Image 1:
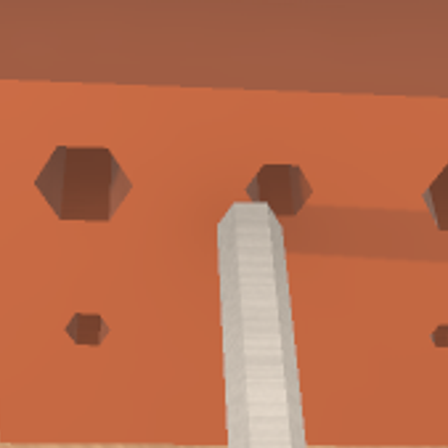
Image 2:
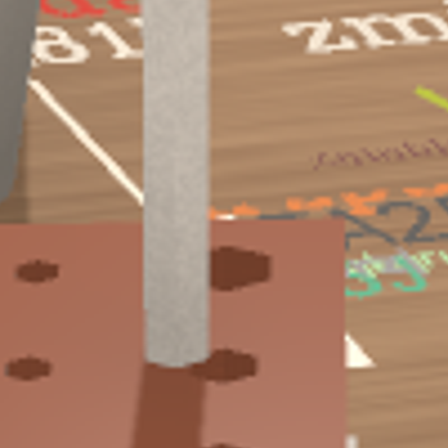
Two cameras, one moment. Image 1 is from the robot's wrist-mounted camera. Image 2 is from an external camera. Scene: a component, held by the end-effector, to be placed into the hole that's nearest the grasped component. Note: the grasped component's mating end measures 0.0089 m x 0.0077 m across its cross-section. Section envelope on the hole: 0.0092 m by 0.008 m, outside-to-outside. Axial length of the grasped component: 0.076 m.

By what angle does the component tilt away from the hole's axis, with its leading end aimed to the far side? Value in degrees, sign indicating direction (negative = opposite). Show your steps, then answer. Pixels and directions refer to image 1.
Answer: If it were straight, the component would be seen about 33° from end-on
It's seen about 33° from end-on
Its rear end leans 33 - 33 = 0°
=> 0
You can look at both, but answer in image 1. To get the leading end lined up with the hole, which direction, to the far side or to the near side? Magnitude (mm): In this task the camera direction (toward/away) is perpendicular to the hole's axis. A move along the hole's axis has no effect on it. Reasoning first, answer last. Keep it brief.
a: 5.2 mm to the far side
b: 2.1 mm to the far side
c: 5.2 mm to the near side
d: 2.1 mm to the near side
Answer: Image 1: leading end at (249, 226), hole at (279, 190)
Image 2: leading end at (176, 351), hole at (223, 365)
Let g be the gap along the axis, d the offset away from image 1's camera, and s the offset to the right in image 1
s ≈ -4.5 mm
In image 1 it looks 4.4 mm out along the axis: 0.53 g + 0.85 d + 0.02 s = 4.4
In image 2 it looks 1.9 mm out along the axis: 0.88 g - 0.06 d - 0.47 s = 1.9
Solving: g = 0.1 mm, d = 5.2 mm
=> c
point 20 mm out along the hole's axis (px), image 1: (288, 276)
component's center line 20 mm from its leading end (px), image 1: (256, 314)
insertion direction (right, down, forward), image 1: [-0.10, -0.66, 0.74]
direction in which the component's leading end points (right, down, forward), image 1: [-0.10, -0.66, 0.74]
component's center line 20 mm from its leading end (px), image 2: (176, 202)
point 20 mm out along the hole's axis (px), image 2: (224, 216)
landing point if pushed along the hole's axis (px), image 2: (176, 352)
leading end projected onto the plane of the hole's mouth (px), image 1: (249, 226)
